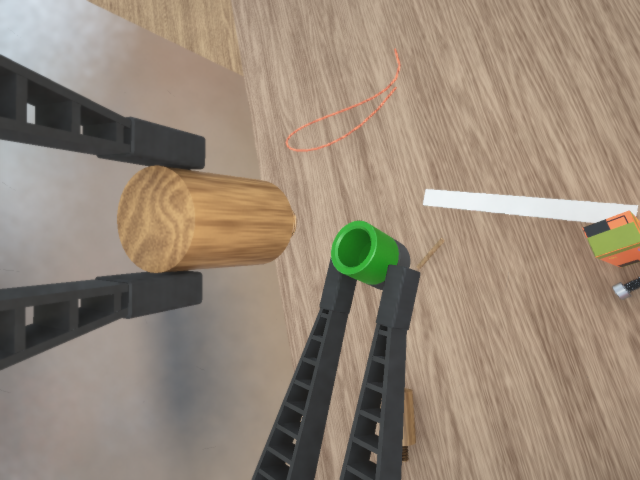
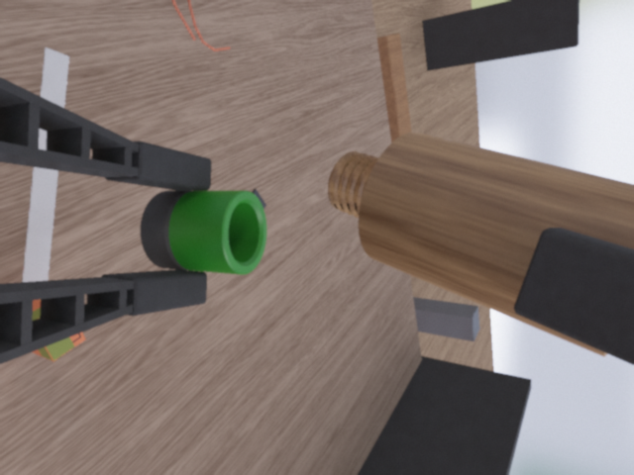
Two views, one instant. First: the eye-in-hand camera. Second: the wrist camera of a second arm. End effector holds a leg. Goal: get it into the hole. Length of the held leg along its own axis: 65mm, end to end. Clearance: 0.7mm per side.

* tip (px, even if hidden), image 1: [280, 223]
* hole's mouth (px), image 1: [352, 246]
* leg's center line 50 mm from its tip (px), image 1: [192, 220]
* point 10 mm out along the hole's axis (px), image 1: [338, 239]
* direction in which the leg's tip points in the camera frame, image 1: [0.45, -0.02, 0.89]
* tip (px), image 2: [346, 180]
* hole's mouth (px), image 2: [247, 232]
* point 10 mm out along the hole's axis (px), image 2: [278, 234]
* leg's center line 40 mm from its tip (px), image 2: [496, 230]
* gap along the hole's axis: 29.9 mm
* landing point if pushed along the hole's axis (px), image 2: [246, 182]
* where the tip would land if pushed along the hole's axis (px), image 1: [327, 246]
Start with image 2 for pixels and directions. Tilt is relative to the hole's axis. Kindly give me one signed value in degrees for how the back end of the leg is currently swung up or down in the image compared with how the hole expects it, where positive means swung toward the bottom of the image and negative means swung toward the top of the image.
+16°
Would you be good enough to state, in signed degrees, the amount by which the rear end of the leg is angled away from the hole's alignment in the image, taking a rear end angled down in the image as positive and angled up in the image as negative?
+16°
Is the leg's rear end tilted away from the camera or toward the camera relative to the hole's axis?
toward
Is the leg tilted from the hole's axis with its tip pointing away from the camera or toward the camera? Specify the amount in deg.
away, 19°
